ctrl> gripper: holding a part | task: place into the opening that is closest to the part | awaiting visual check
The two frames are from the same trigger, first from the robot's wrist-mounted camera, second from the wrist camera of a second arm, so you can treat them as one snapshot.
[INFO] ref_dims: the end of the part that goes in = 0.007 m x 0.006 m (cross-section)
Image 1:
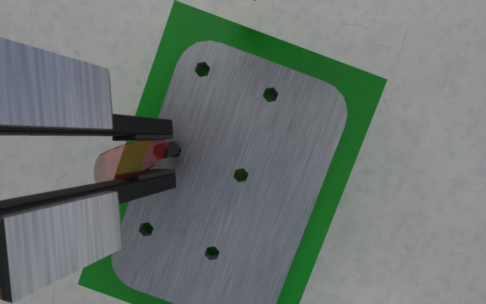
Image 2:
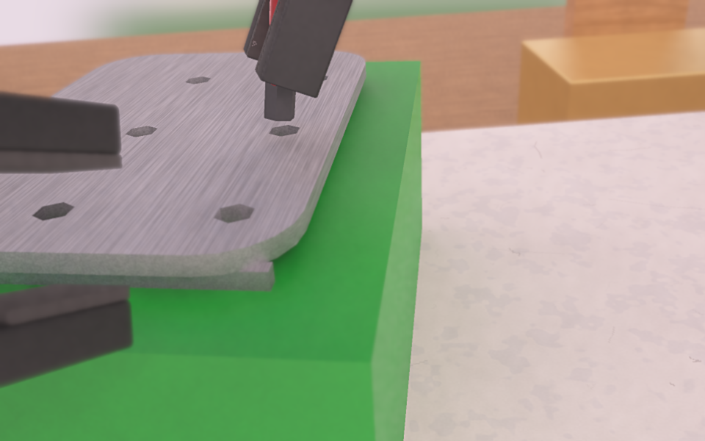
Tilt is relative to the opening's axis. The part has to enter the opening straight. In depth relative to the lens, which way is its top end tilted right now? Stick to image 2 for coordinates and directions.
Away from the lens
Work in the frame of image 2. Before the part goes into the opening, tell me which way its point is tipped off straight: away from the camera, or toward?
Toward
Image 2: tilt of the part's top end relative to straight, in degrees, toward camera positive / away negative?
-8°
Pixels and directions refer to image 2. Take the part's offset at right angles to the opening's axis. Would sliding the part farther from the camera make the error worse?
No
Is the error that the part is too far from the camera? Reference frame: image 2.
No
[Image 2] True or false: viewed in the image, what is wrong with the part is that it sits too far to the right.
False
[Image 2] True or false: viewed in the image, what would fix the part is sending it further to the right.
True
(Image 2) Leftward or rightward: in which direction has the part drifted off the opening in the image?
Leftward
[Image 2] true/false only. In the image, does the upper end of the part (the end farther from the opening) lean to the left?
false
